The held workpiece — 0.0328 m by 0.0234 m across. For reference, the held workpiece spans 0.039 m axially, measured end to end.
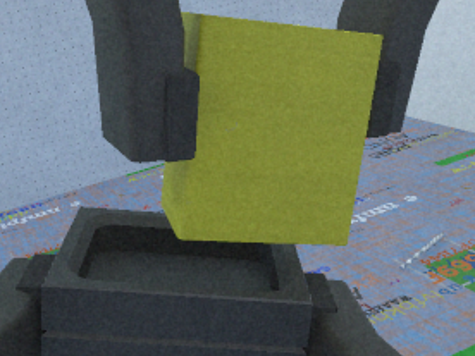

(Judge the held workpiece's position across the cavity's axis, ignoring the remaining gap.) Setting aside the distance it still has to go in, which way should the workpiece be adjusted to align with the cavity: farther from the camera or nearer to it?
Farther
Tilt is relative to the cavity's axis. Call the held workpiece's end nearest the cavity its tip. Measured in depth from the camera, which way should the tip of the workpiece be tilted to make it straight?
Away from the camera
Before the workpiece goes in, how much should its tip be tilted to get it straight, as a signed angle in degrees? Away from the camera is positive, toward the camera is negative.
+5.0°
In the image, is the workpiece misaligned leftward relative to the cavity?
No
